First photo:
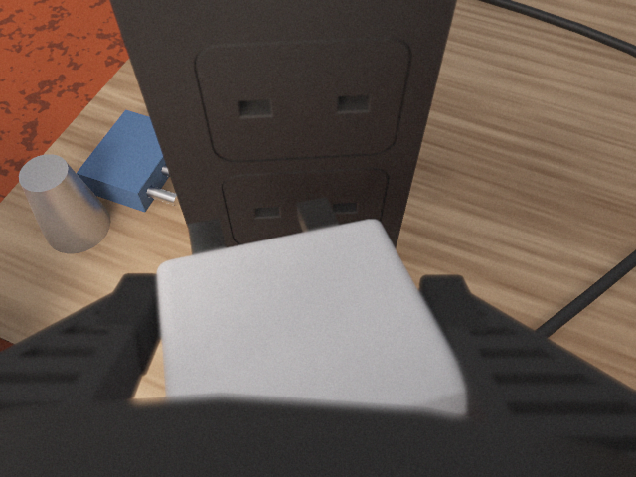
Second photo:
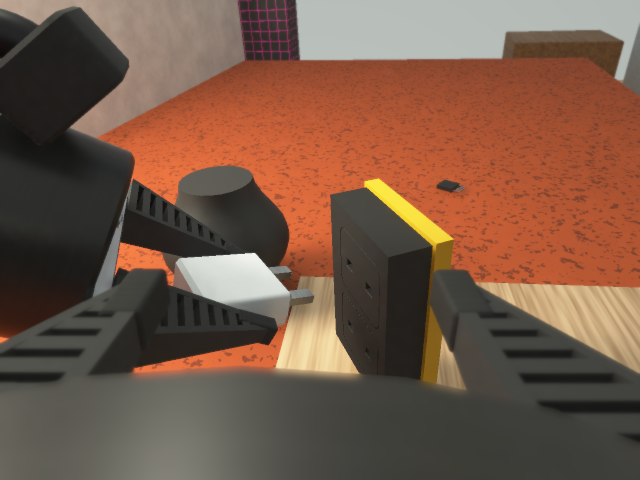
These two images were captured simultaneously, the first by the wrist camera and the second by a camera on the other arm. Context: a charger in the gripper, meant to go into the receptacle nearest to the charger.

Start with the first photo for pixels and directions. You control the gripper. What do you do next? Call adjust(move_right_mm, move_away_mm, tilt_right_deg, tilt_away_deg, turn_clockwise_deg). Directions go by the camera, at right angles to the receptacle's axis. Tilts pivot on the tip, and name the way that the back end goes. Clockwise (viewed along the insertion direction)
adjust(10.9, -3.6, -10, 17, 0)
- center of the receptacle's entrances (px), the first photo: (304, 106)
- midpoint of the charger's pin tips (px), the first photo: (259, 216)
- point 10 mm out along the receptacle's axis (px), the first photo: (307, 140)
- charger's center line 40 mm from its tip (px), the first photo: (307, 376)
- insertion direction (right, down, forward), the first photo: [-0.08, -0.85, 0.53]
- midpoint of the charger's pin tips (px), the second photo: (299, 283)
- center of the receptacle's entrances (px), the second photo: (358, 276)
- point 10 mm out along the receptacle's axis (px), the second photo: (339, 281)
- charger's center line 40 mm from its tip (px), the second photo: (221, 292)
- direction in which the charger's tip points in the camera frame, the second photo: [0.83, -0.05, 0.55]
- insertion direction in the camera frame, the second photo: [0.94, -0.22, 0.27]
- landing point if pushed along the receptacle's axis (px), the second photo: (349, 270)
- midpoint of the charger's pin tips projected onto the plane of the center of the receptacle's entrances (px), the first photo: (256, 120)
